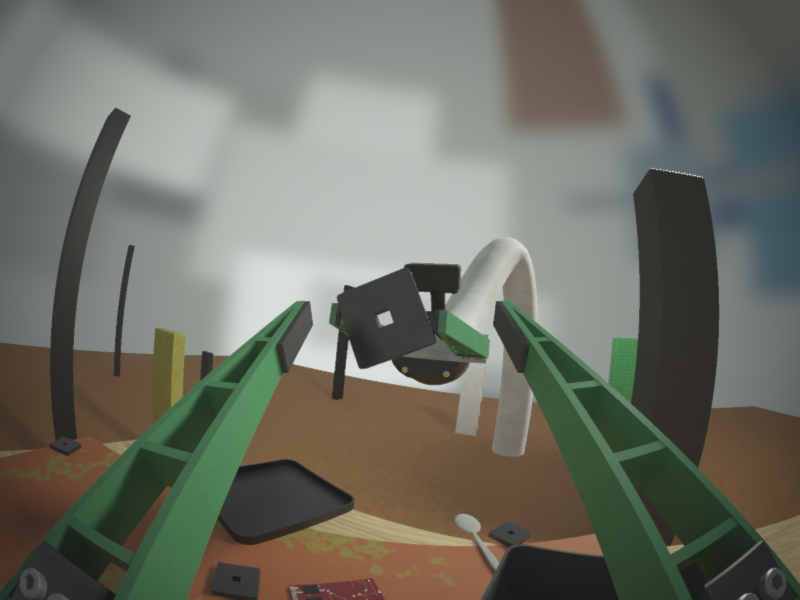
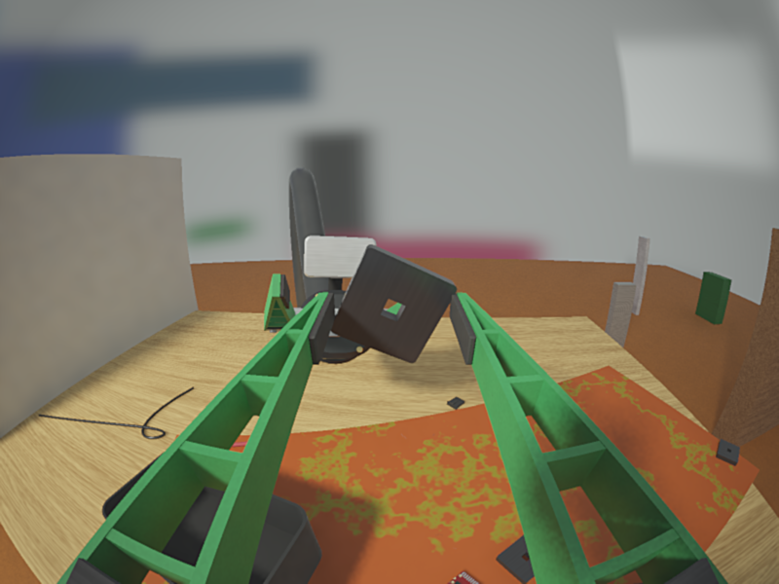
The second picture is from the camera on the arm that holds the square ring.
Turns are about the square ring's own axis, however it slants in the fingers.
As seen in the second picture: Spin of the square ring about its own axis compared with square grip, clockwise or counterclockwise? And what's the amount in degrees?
26 degrees clockwise

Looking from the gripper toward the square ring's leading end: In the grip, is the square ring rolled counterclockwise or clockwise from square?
Clockwise

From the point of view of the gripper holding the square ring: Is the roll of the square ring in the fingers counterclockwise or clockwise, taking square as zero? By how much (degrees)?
26 degrees clockwise

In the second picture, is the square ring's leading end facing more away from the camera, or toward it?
Away

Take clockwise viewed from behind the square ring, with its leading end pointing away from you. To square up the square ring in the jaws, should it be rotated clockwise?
No
